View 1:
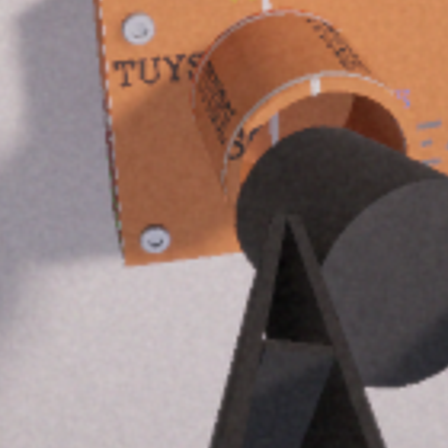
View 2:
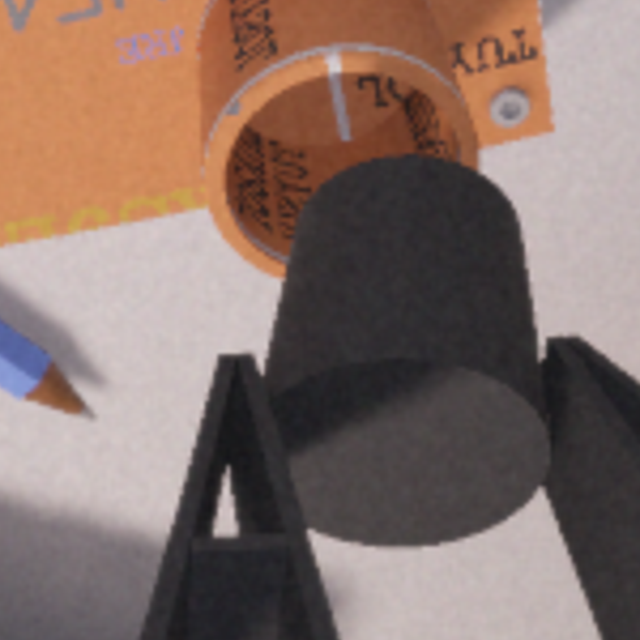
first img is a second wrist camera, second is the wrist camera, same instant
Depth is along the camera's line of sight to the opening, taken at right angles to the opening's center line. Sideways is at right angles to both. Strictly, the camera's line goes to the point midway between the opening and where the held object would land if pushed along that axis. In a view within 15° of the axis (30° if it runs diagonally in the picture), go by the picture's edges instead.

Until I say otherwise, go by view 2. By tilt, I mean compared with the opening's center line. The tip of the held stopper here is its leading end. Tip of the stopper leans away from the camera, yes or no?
No

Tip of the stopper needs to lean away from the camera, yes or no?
Yes

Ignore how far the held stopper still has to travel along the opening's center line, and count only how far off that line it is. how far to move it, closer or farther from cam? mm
closer, 1.6 mm

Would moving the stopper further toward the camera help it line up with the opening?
Yes

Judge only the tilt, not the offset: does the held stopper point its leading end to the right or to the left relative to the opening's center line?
Right

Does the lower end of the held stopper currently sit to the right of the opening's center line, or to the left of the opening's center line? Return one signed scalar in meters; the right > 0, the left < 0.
0.0047

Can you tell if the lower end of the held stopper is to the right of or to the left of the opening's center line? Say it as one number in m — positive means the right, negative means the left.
0.0047
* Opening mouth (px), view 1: (325, 171)
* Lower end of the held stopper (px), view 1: (313, 206)
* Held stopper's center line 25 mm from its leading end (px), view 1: (410, 282)
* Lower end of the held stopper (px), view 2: (408, 242)
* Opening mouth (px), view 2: (343, 177)
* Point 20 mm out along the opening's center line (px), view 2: (367, 295)
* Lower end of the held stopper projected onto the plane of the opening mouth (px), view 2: (391, 179)
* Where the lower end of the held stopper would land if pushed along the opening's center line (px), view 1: (292, 167)
